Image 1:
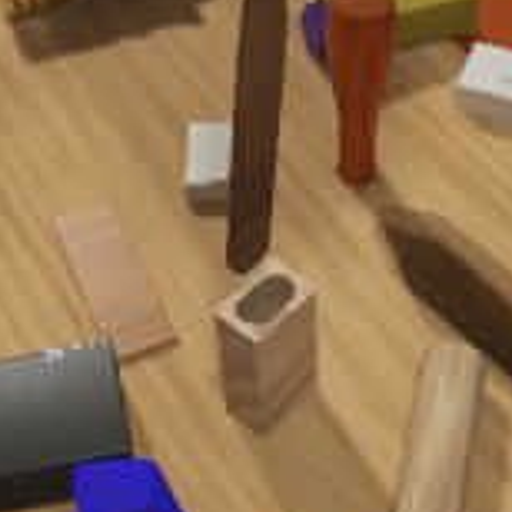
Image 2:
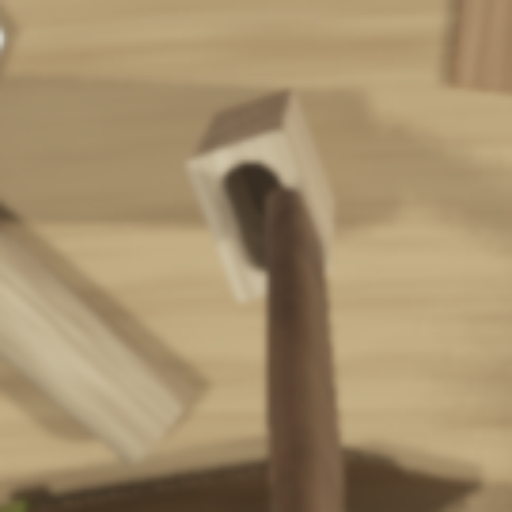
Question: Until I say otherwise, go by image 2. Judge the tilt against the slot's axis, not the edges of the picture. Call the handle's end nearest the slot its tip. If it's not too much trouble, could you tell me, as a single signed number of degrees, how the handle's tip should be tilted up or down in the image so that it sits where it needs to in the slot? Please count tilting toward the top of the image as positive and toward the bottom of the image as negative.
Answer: -8°
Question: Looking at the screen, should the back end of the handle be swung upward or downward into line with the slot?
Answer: upward
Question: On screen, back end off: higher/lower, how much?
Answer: Lower, 8°
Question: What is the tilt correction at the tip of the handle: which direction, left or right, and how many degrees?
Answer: Right, 3°
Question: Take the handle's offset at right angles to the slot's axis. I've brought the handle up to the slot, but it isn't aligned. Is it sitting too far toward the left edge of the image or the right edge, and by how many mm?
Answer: The right edge, 5 mm
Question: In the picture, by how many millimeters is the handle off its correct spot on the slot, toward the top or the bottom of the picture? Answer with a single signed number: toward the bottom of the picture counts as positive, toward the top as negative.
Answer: -2 mm
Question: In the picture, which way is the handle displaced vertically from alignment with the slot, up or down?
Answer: Up
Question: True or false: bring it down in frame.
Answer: True
